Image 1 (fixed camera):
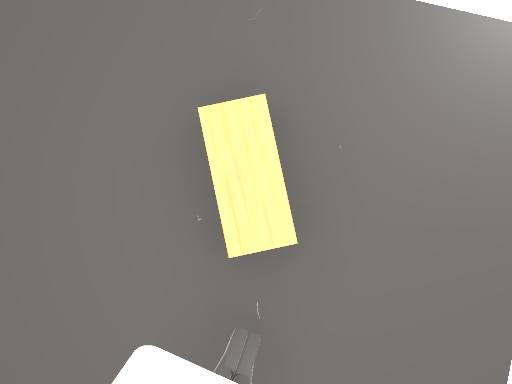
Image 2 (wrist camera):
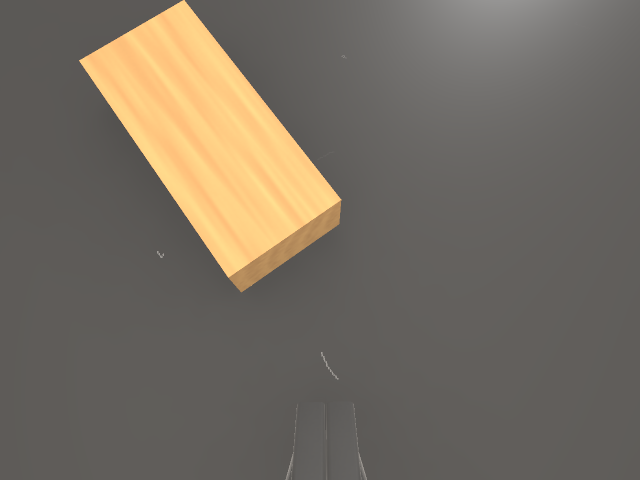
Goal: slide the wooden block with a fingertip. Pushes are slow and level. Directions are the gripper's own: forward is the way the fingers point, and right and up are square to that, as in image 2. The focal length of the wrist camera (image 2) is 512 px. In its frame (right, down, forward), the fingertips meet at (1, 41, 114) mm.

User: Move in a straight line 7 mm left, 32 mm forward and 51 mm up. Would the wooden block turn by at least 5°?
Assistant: Yes

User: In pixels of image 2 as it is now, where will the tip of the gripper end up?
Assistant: (294, 175)

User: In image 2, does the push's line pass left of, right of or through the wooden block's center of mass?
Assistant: Right of it
